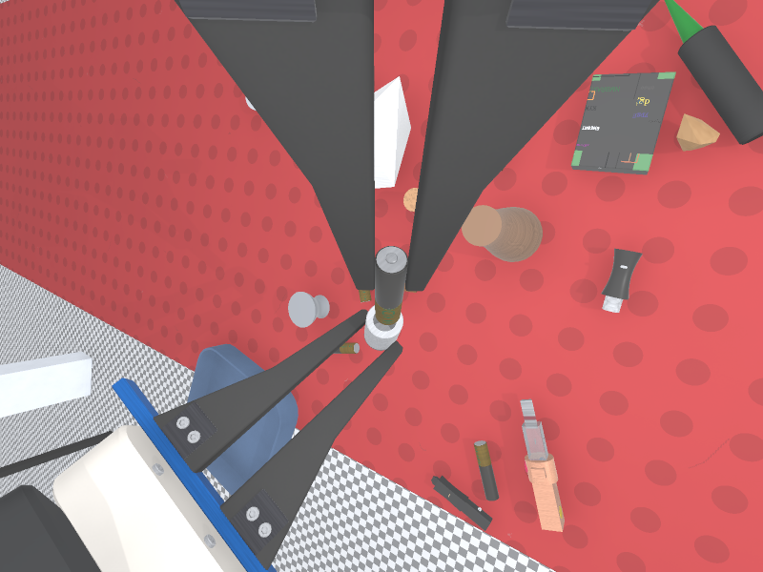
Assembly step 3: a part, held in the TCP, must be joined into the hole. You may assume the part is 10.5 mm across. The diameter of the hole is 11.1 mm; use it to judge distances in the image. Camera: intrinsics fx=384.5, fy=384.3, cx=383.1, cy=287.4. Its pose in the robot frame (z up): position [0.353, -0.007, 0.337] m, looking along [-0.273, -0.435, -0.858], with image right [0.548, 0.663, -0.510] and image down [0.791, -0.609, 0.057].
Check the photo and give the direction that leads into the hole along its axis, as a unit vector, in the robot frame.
[0.00, -0.69, -0.73]
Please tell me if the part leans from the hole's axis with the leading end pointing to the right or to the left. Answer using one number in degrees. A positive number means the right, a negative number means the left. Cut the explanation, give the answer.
+5
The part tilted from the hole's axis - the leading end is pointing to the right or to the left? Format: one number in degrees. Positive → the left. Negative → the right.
-5
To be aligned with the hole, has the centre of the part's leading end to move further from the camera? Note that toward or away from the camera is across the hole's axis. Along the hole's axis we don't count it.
Yes
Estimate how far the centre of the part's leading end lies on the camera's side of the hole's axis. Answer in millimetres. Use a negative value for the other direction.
+4.1
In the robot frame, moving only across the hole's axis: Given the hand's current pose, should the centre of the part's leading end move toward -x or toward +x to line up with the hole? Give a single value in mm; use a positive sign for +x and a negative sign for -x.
-3.0
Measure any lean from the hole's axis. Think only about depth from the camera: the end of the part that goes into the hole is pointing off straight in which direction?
Toward the camera
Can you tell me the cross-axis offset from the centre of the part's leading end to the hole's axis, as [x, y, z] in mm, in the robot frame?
[-3.0, 2.1, -1.9]
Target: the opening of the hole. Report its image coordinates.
(384, 319)
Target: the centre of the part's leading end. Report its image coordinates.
(387, 313)
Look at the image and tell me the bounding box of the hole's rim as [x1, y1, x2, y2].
[373, 308, 396, 331]
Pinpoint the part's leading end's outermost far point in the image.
(390, 303)
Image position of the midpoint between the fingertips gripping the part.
(390, 283)
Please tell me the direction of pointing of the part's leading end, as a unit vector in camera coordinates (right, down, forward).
[-0.02, 0.44, 0.90]
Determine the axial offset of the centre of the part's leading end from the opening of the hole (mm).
21.3 mm
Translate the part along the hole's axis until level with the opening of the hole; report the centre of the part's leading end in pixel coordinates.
(383, 328)
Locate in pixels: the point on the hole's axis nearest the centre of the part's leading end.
(389, 304)
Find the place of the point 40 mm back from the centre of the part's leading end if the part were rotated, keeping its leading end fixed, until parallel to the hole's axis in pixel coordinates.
(399, 274)
